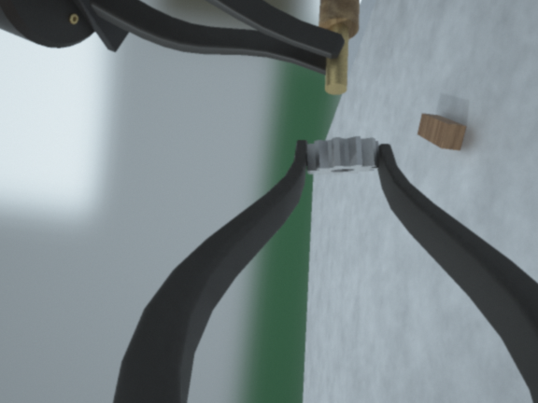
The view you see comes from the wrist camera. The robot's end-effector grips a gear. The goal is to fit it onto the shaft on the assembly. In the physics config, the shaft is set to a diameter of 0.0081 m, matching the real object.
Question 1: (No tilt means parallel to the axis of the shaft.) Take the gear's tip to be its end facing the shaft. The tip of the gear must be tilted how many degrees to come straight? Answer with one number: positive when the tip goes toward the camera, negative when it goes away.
-13°

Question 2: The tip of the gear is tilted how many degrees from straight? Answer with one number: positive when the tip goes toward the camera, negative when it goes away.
+13°

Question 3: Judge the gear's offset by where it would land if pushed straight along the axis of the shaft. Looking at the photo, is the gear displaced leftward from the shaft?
No

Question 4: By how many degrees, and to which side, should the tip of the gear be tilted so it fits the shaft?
6° to the right
